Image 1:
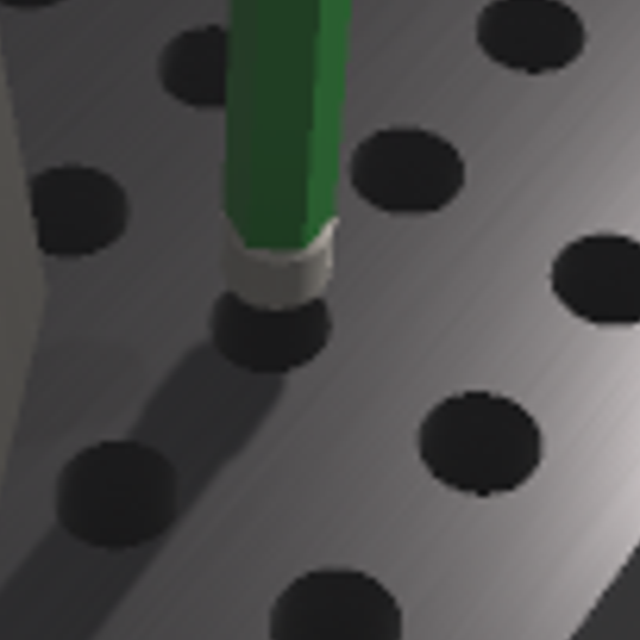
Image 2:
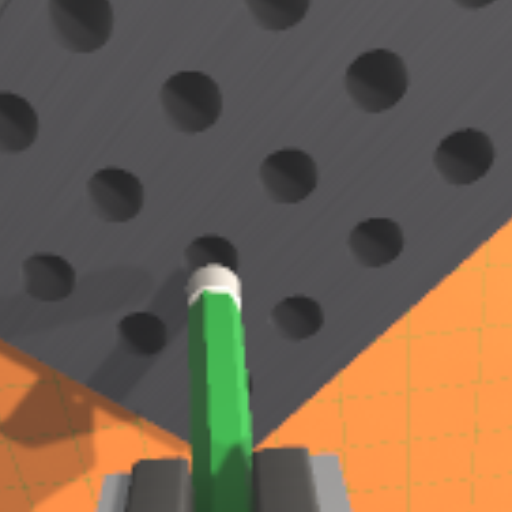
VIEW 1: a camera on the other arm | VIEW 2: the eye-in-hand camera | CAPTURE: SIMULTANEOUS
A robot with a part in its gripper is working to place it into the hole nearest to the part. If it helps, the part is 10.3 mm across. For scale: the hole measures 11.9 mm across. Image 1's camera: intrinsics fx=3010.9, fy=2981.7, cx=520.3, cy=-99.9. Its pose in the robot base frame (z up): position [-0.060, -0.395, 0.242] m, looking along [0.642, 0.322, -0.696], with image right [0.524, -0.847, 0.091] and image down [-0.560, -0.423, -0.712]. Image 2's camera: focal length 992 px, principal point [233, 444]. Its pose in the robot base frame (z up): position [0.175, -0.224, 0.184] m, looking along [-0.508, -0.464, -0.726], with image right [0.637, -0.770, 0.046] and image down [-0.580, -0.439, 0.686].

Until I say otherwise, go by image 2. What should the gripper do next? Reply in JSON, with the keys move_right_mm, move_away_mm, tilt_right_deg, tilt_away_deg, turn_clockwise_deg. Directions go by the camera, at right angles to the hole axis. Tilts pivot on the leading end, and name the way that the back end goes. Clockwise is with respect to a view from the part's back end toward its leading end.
{"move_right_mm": -0.2, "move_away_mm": -0.3, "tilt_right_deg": 0, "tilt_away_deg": 0, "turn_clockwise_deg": 0}
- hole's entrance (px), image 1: [270, 323]
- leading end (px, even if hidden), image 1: [275, 272]
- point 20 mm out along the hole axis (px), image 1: [277, 191]
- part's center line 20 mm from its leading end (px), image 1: [283, 134]
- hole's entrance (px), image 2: [210, 260]
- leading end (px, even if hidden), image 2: [212, 284]
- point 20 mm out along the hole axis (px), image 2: [213, 318]
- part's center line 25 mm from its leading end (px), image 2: [217, 362]
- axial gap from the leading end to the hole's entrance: 8 mm
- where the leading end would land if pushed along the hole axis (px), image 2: [211, 261]
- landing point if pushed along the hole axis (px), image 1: [272, 325]
